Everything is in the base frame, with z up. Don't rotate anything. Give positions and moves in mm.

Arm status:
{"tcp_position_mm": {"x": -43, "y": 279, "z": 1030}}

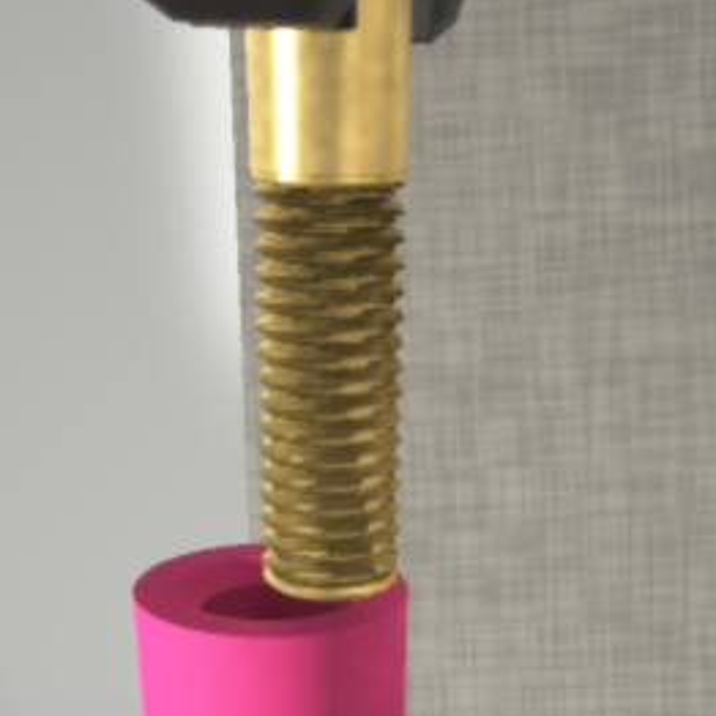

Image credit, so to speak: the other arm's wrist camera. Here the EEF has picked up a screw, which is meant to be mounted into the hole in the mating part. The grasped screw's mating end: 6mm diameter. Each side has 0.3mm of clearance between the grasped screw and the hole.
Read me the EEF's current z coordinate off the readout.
1030
